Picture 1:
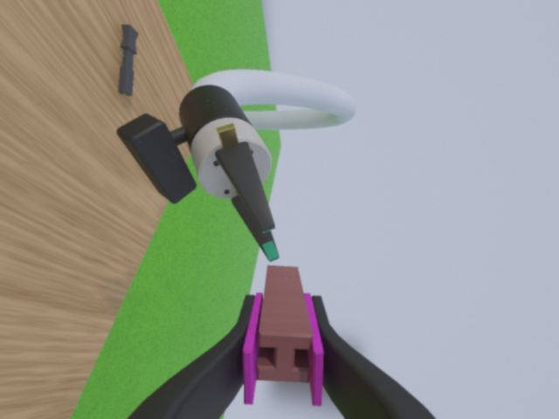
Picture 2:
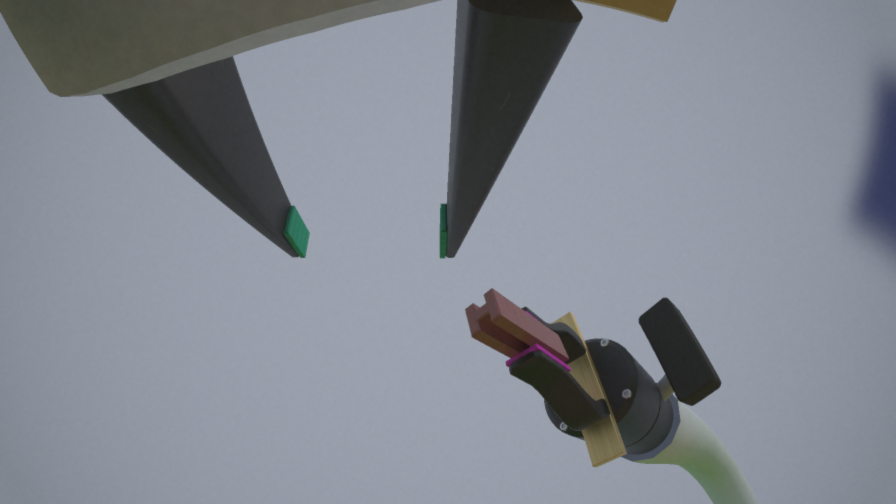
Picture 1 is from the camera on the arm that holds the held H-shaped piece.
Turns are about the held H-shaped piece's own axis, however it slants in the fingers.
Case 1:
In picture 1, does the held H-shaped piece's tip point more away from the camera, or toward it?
Away
